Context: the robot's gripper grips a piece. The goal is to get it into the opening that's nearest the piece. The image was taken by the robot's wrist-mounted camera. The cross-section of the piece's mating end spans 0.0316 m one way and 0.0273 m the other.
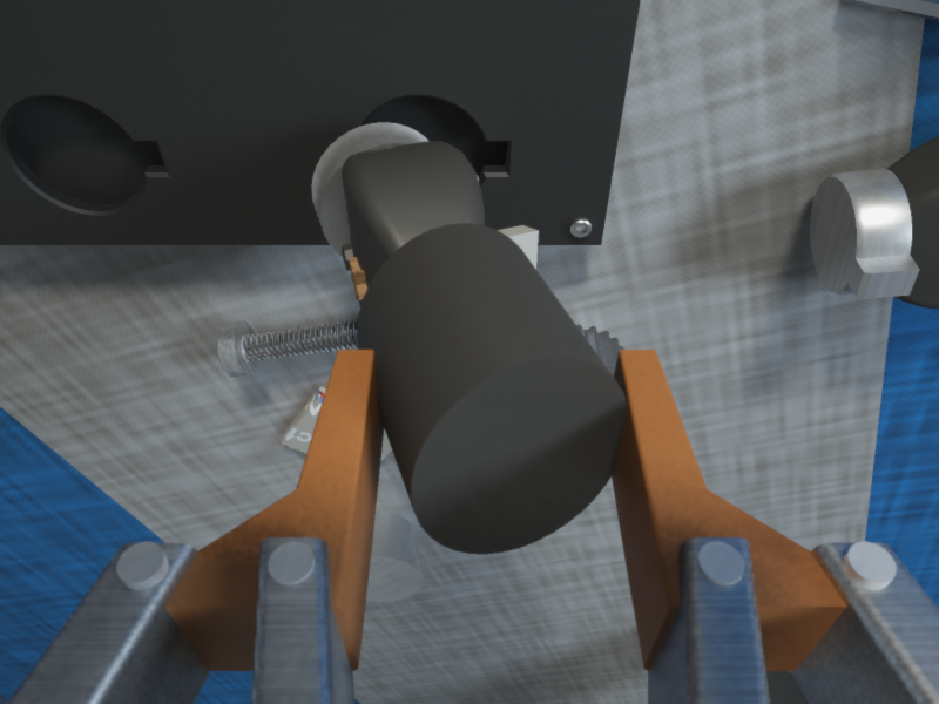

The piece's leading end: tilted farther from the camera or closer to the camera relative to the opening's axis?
farther
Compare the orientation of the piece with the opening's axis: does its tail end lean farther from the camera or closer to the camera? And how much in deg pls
closer, 7°
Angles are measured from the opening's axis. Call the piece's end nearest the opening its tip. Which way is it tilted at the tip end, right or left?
left
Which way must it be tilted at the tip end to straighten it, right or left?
right
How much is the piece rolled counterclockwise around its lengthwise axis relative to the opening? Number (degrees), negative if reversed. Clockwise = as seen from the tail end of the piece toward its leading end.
0
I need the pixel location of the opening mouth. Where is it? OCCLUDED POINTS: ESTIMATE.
(421, 158)
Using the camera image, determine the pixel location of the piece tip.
(377, 184)
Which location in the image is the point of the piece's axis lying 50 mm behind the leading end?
(455, 334)
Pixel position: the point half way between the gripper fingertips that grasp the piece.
(495, 391)
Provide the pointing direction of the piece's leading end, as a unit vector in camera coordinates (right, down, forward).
[-0.33, -0.63, 0.71]
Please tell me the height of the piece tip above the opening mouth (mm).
10.1 mm
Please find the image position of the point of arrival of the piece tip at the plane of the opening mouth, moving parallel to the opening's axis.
(381, 157)
